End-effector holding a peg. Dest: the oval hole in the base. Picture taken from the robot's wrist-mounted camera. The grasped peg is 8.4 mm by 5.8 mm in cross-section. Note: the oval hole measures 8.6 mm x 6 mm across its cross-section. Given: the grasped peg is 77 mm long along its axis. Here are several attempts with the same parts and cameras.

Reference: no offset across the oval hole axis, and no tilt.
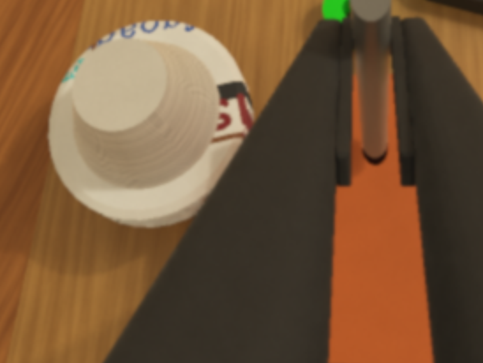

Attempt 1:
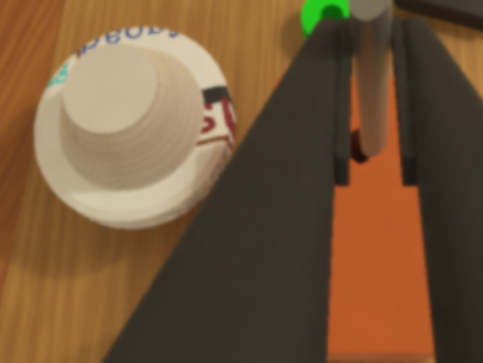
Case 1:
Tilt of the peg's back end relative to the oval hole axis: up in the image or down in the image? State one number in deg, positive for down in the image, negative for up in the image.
1

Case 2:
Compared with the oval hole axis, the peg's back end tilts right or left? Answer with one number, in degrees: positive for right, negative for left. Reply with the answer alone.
-3

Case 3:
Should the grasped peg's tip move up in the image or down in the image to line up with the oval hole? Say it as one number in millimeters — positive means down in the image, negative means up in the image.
-2.6

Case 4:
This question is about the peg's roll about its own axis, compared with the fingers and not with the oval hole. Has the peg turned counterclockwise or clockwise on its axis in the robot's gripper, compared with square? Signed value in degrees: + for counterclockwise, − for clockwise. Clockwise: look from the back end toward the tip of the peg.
-20

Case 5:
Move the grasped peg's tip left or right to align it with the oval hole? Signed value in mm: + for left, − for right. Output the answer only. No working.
2.7

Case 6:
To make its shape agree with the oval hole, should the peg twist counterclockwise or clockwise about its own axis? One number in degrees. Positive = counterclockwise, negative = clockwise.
22

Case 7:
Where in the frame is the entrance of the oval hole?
(359, 145)

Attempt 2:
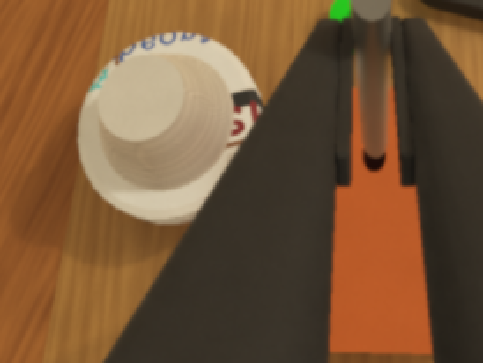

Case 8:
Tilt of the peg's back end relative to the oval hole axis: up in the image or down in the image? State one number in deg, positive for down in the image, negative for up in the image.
-2

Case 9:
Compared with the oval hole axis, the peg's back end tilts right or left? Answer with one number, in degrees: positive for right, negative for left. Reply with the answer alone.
2

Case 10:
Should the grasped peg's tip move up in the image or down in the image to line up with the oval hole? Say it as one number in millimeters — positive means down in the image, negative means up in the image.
-1.6

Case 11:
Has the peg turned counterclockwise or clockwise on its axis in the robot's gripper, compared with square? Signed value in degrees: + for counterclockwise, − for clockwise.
5

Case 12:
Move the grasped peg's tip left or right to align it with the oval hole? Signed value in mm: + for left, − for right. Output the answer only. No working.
1.0

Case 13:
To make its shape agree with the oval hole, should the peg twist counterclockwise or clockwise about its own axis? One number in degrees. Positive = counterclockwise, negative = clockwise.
-5

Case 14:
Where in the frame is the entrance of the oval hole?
(373, 154)

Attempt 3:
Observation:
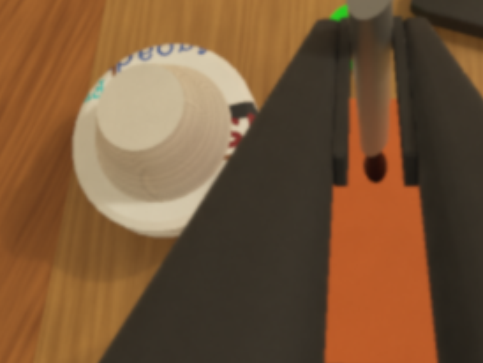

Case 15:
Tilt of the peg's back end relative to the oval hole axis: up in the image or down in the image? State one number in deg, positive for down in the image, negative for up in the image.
0

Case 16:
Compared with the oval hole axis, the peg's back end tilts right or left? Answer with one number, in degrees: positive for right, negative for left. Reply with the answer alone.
0

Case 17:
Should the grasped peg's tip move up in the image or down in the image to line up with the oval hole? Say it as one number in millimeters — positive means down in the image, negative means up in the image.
0.0

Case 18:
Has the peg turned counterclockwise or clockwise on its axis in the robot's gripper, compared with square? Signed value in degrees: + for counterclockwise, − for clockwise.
-30

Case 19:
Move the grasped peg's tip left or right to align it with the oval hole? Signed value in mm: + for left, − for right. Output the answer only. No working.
0.0

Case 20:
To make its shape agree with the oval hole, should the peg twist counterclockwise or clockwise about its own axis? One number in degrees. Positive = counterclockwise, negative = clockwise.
30

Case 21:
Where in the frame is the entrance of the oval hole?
(375, 165)
